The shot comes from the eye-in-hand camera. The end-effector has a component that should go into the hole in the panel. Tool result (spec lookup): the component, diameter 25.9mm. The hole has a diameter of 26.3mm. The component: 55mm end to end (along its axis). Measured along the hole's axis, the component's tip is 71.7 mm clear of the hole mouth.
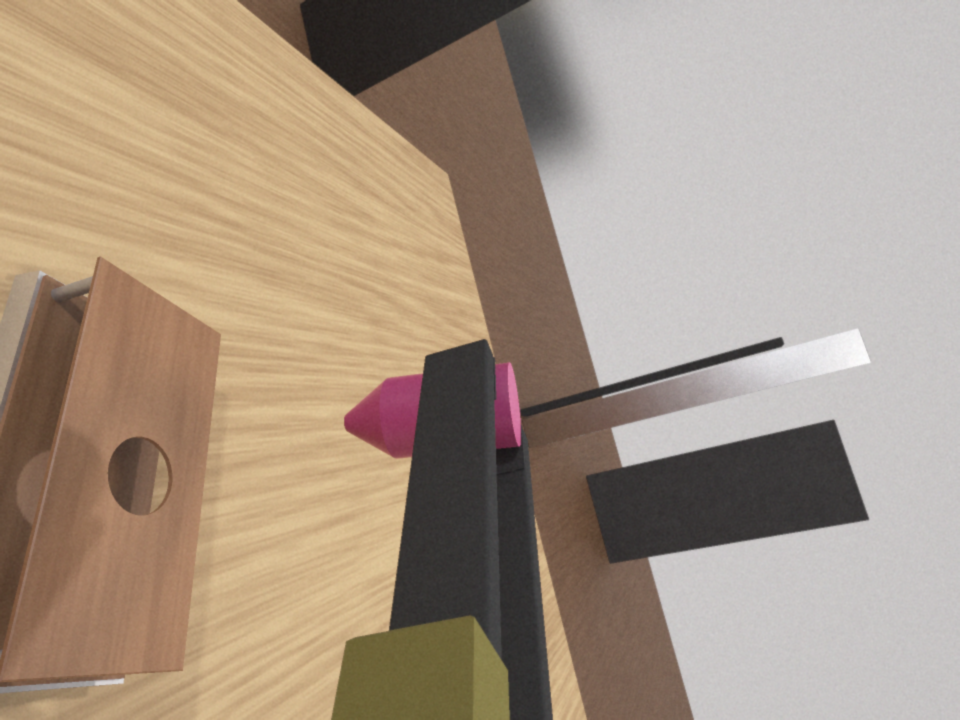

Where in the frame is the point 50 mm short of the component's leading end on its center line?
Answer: (500, 405)

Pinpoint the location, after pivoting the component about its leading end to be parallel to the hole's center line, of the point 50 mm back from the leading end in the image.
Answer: (494, 389)

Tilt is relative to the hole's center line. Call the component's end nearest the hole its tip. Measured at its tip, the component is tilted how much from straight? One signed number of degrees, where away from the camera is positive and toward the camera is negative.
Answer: -5°

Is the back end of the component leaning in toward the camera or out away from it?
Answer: away

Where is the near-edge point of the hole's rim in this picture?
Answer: (108, 483)

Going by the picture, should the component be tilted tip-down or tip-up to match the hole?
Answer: tip-down

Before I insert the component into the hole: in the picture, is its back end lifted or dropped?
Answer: Dropped

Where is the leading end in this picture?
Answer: (347, 423)

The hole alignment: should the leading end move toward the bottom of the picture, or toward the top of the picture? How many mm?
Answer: down, 1.8 mm

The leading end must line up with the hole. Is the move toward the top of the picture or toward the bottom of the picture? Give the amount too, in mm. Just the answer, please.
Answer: down, 1.8 mm

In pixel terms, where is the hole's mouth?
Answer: (142, 475)

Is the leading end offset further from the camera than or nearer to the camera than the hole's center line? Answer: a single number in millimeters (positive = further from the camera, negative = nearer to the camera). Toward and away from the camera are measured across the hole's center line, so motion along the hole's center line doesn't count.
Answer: 10.4

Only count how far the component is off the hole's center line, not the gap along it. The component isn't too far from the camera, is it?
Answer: Yes, it is.

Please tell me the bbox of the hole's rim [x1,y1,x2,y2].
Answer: [107, 436, 172, 515]
